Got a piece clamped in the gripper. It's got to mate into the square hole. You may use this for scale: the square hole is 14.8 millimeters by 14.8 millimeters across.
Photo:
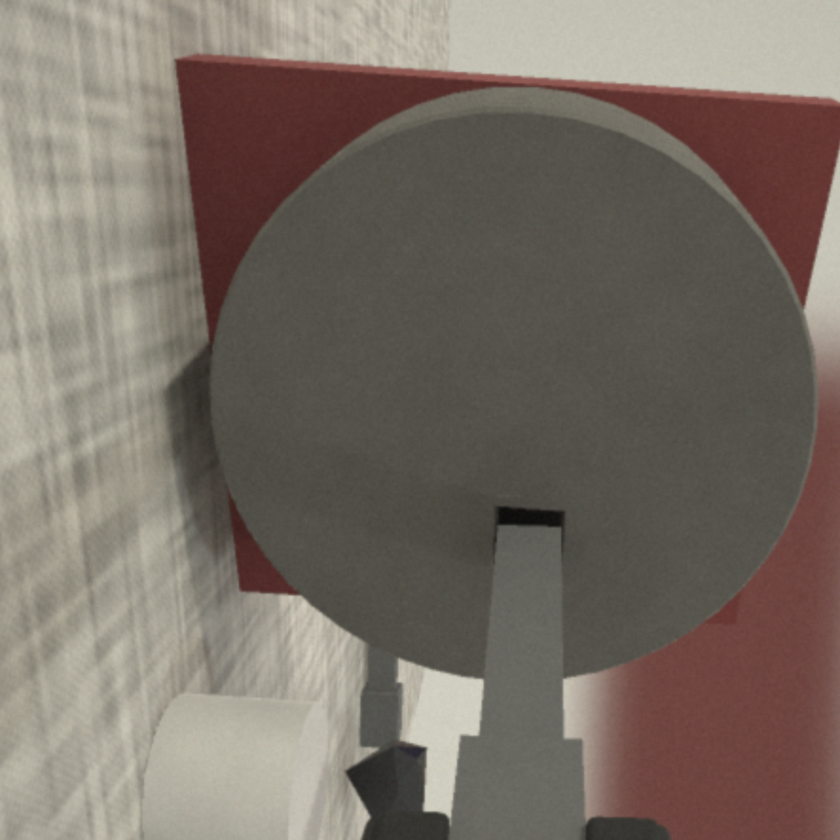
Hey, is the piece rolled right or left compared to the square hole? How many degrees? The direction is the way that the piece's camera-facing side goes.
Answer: left, 2.1°

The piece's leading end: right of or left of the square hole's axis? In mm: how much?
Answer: right, 0.3 mm

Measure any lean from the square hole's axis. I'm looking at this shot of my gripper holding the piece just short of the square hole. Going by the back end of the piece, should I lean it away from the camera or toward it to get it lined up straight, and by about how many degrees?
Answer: Toward the camera, 1.8°

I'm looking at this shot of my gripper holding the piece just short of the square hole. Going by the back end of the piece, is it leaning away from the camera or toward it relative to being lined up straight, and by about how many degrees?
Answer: Away from the camera, 1.8°

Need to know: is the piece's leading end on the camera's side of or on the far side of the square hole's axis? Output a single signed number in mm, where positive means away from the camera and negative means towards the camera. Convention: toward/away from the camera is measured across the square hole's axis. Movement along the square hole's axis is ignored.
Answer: +1.3
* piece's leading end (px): [528, 552]
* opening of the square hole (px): [528, 539]
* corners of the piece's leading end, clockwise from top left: [497, 525], [561, 527], [558, 579], [497, 577]
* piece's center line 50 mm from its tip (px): [522, 704]
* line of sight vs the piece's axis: 31.8°

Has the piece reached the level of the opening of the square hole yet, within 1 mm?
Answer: no
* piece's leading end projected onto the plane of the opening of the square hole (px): [529, 545]
